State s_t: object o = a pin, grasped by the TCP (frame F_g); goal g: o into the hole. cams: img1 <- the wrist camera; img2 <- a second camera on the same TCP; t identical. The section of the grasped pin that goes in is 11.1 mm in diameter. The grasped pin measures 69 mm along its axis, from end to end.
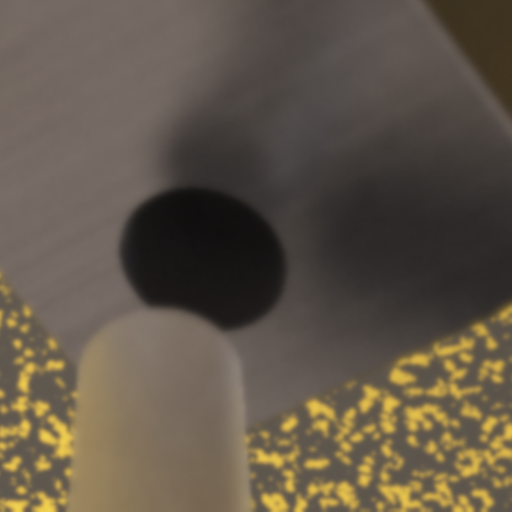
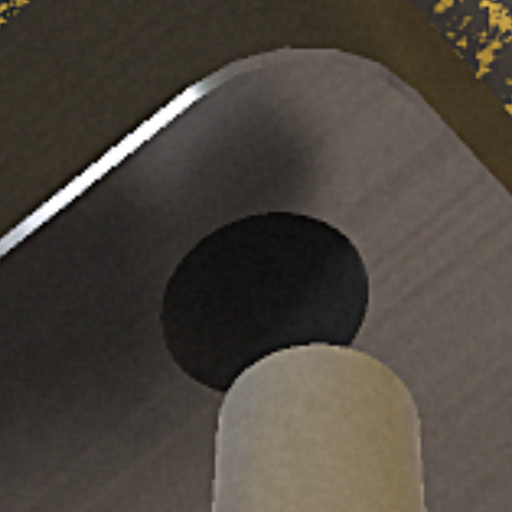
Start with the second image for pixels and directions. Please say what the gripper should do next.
Tilt the pin's tail end 12 degrees right, pivoting on its tip. Shift the pin 1.3 mm left. Then push it straight in.
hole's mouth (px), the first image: [202, 260]
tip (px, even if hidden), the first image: [159, 361]
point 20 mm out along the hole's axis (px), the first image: [146, 465]
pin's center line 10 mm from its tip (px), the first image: [159, 473]
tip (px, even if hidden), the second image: [318, 408]
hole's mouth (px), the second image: [265, 305]
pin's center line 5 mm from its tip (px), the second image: [318, 476]
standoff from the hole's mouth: 10.1 mm
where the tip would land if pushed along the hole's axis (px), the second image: [285, 292]
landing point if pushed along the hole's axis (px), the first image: [186, 266]
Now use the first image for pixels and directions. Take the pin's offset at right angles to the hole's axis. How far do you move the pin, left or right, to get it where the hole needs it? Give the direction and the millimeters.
1.0 mm right
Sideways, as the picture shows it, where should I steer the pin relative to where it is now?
Further right
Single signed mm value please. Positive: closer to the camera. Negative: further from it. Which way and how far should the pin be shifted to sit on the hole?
0.9
